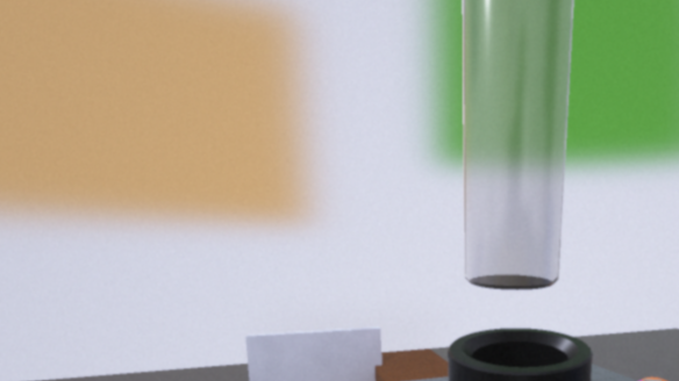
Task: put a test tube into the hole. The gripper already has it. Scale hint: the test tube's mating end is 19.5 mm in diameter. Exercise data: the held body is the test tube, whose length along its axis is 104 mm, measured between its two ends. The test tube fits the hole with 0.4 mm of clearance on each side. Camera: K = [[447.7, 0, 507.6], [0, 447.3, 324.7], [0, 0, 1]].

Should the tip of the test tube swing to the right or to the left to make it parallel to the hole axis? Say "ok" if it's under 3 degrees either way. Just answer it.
ok
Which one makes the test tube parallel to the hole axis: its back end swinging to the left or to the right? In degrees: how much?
0 degrees
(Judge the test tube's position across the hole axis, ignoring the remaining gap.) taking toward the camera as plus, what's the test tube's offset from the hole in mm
-2 mm
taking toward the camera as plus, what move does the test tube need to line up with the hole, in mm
+2 mm
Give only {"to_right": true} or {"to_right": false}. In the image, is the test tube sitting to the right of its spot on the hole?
{"to_right": false}
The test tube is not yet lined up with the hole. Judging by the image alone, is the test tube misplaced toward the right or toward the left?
Toward the left
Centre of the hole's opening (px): (520, 346)
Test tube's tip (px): (511, 281)
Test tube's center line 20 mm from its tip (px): (513, 179)
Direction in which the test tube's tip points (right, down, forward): [-0.02, 0.96, 0.27]
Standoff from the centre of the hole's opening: 13 mm
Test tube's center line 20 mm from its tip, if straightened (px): (512, 179)
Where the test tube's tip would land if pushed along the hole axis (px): (510, 343)
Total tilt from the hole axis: 1 degree
